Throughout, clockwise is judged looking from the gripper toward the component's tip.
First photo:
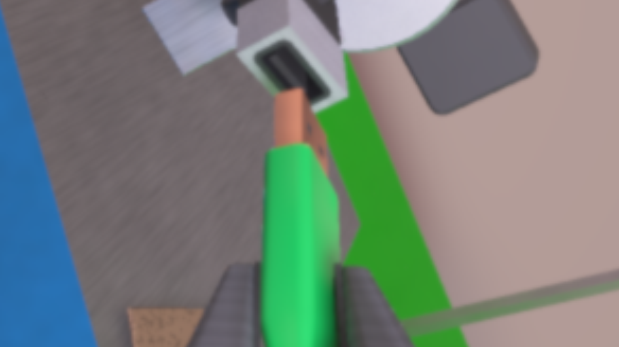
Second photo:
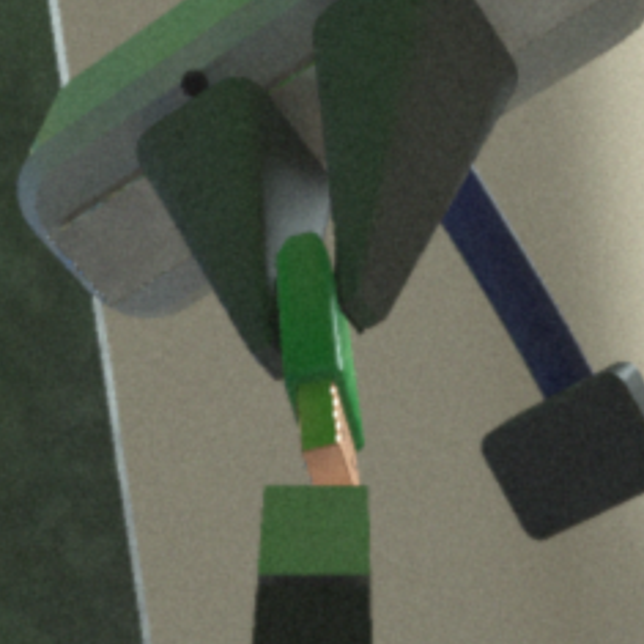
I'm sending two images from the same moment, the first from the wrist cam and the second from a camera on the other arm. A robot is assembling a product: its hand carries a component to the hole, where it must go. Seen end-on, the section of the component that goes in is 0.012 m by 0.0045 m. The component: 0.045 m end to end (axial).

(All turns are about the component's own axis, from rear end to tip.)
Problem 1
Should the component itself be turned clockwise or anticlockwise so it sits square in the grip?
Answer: clockwise
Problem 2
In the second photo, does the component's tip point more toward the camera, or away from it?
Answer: toward
